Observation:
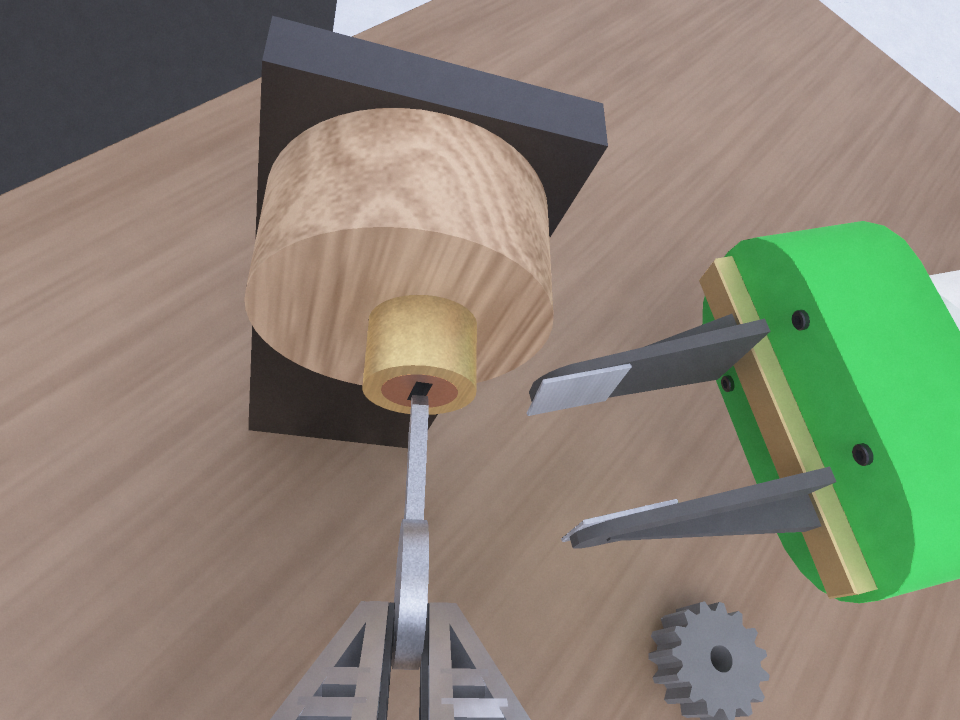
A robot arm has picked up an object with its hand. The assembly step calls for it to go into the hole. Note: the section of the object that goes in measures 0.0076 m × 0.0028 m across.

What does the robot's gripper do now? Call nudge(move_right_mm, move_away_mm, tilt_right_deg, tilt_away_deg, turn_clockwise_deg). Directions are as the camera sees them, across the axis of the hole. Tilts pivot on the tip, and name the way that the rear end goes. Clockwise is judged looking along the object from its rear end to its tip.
nudge(0.0, 0.0, 0, 0, 8)
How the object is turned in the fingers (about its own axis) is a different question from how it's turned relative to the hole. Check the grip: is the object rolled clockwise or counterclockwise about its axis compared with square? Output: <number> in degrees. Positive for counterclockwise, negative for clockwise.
-3.4
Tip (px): (419, 398)
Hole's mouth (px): (419, 391)
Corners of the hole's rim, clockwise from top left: (416, 381), (433, 383), (422, 401), (406, 399)
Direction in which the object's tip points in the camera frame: [0.00, -0.88, 0.48]
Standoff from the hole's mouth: 1 mm
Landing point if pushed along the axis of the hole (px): (419, 391)
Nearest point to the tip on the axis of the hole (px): (419, 398)
